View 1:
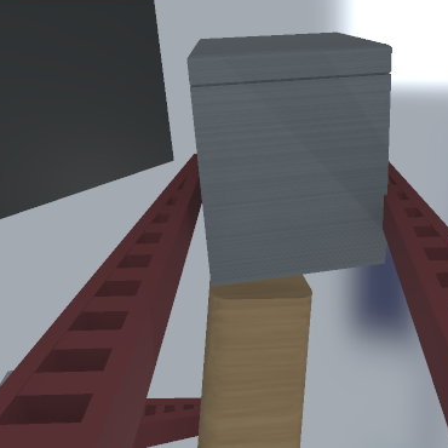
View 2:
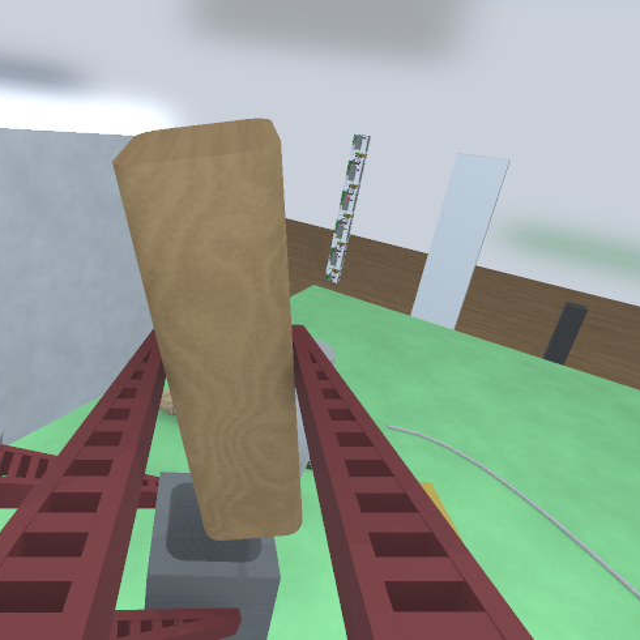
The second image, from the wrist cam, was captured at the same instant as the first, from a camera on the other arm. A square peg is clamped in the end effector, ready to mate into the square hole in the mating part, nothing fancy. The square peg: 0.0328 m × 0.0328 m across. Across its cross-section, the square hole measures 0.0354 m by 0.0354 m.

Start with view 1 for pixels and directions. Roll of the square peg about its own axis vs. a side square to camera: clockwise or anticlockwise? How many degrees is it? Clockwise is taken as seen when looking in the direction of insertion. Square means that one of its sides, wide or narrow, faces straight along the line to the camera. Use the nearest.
clockwise, 9°
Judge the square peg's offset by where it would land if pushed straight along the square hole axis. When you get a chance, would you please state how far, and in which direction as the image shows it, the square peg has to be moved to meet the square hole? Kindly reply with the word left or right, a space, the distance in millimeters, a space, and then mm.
right 10.3 mm
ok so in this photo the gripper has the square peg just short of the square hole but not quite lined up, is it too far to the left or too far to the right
too far to the left
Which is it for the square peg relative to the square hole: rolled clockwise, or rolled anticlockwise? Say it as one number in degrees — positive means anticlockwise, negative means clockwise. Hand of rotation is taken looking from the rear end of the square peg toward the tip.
-3
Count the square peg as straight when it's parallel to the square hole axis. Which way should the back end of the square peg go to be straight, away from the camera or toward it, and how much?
Away from the camera, 15 degrees.
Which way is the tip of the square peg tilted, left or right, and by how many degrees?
Right, 8 degrees
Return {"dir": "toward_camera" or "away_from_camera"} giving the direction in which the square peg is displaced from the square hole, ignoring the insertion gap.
{"dir": "away_from_camera"}
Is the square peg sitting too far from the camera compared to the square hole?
Yes
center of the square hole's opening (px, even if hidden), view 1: (287, 228)
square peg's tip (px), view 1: (258, 277)
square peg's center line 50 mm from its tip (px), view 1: (248, 417)
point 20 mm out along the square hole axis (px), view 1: (289, 282)
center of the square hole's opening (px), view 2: (213, 518)
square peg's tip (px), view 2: (251, 491)
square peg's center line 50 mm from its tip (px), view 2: (235, 386)
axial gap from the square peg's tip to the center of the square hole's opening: 24.3 mm
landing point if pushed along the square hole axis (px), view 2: (242, 541)
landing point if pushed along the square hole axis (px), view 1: (254, 215)
